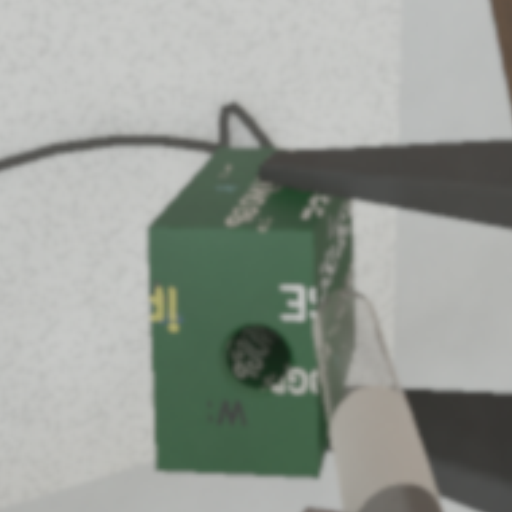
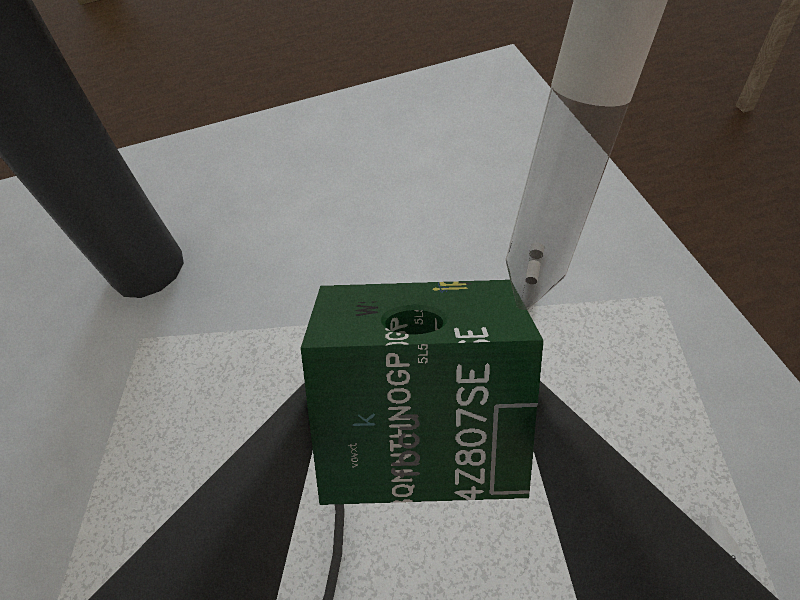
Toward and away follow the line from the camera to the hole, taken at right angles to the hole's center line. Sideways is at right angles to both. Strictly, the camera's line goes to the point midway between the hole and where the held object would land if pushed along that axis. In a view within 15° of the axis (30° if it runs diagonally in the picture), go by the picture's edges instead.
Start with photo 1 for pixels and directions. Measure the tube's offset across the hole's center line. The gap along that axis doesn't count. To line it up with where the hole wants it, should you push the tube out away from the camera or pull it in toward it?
Push out
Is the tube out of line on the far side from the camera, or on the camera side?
On the camera side, 24.0 mm.
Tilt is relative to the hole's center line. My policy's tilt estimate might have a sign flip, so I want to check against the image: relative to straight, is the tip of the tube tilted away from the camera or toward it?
The tip is tilted away from the camera.
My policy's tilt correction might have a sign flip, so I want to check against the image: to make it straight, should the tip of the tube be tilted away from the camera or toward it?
The tip should be tilted toward the camera.
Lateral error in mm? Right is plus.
9.2 mm
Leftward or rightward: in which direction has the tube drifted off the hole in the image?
Rightward
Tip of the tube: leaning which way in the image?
Left
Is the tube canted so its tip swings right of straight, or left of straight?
Left
